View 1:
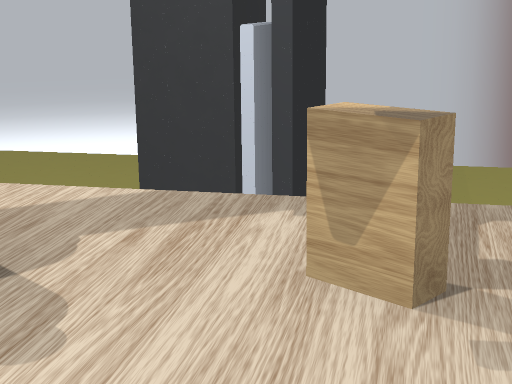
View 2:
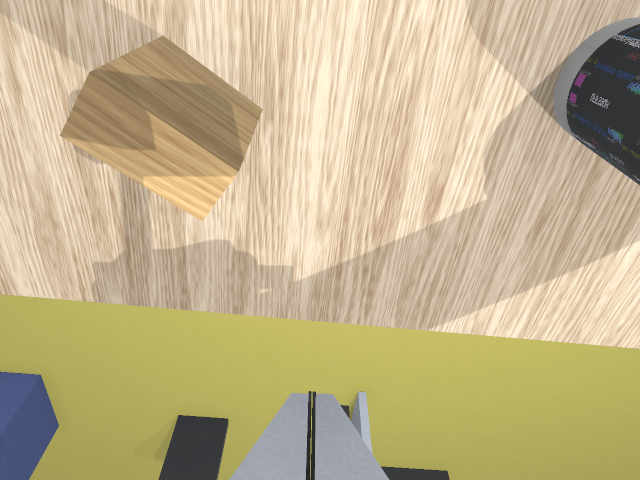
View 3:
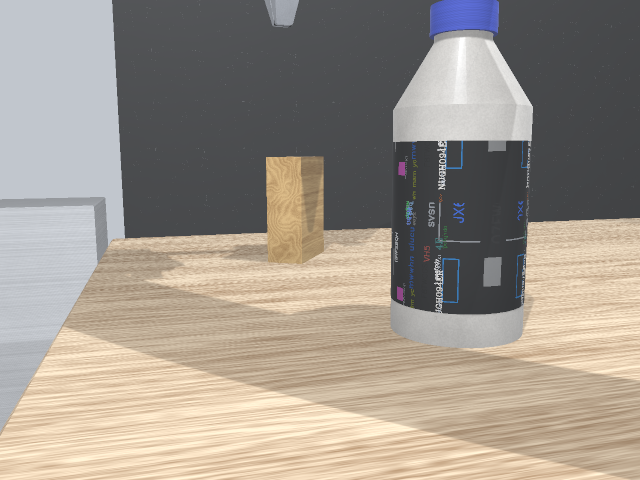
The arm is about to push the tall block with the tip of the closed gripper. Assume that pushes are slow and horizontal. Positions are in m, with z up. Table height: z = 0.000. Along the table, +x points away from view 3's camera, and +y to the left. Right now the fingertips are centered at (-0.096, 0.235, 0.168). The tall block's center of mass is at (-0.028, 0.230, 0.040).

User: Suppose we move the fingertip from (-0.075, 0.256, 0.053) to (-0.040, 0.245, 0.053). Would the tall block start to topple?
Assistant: No
